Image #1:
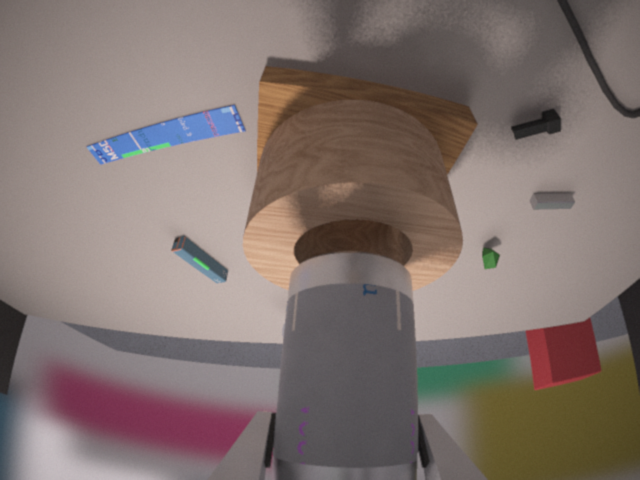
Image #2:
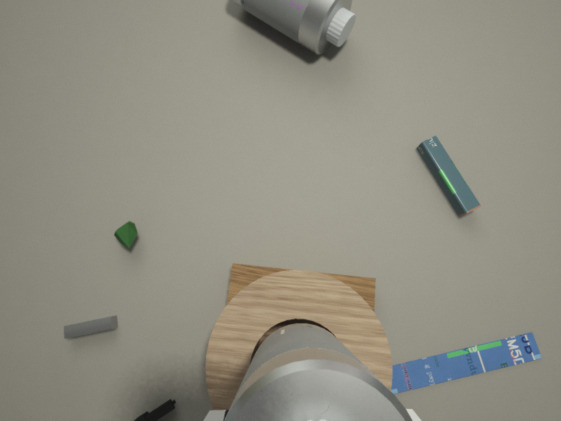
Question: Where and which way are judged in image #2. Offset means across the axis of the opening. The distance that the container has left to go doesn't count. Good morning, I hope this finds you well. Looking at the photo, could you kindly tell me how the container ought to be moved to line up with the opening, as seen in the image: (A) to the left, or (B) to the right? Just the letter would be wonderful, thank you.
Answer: A
